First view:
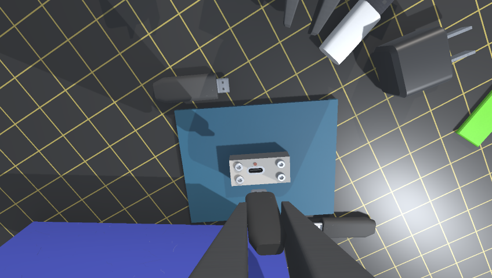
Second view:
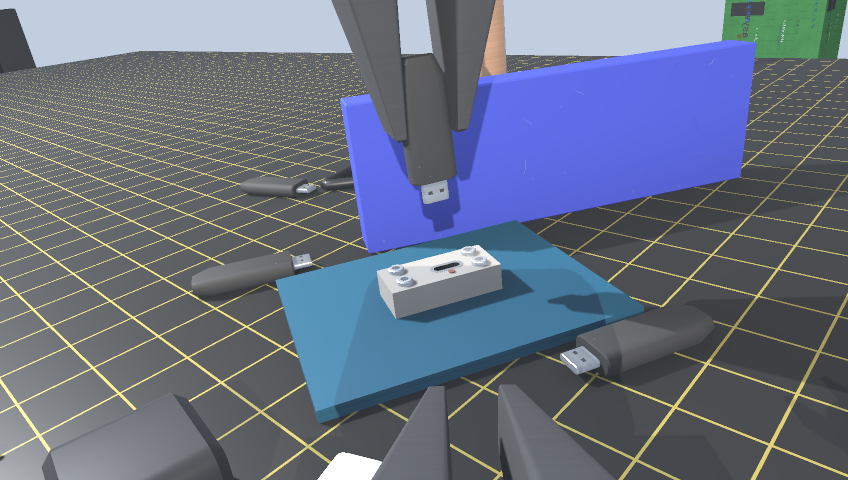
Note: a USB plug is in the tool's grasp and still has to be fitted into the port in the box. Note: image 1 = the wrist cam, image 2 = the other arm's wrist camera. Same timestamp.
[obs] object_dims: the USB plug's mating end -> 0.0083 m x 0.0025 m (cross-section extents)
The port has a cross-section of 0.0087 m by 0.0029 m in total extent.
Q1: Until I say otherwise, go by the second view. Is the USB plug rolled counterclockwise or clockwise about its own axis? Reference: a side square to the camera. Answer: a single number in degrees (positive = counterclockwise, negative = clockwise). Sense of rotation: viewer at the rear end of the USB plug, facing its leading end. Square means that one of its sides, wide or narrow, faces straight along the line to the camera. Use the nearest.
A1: 16

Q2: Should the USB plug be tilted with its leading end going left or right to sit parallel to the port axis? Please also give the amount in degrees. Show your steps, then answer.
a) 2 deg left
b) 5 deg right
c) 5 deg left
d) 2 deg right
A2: Leading end at [436, 200]
30 mm back along its center line: [422, 103]
If it were straight, that would be at [426, 102]
The difference has a component of 4.0 px left
At about 3.49 px/mm, that's 4.0 / 3.49 = 1.1 mm
Its rear end leans asin(1.1 / 30) = 2° that way, so its leading end points right
So: a

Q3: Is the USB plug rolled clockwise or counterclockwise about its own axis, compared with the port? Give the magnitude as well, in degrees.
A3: 3 deg clockwise

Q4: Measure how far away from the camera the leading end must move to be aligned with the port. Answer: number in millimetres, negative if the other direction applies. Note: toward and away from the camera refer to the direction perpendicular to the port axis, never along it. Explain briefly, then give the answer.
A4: The second view: leading end at [436, 200], port at [446, 266]
The first view: leading end at [258, 191], port at [255, 170]
Let g be the gap along the axis, d the offset away from the second view's camera, and s the offset to the right in the second view
s ≈ -1.1 mm
In the second view it looks 20.5 mm out along the axis: 0.89 g + 0.45 d = 20.5
In the first view it looks 10.8 mm out along the axis: 0.41 g + 0.85 d - 0.34 s = 10.8
Solving: g = 22.3 mm, d = 1.5 mm
So: -1.5
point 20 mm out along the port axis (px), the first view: [257, 186]
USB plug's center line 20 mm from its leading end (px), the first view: [263, 212]
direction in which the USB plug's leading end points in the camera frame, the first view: [-0.05, -0.30, 0.95]
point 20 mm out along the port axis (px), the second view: [440, 208]
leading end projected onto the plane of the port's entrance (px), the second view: [443, 264]
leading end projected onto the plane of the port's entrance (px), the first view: [256, 173]

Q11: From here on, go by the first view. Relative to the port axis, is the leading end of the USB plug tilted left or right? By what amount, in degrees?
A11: 2 deg left

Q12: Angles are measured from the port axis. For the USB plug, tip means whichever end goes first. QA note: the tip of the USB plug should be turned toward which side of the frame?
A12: Right

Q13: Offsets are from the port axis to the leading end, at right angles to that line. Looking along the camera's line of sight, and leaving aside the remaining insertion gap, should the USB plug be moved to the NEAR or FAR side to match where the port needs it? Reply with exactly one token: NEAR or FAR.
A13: NEAR

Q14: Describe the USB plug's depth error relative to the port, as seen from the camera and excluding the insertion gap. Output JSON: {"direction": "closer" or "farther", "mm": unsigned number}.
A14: {"direction": "farther", "mm": 1.8}
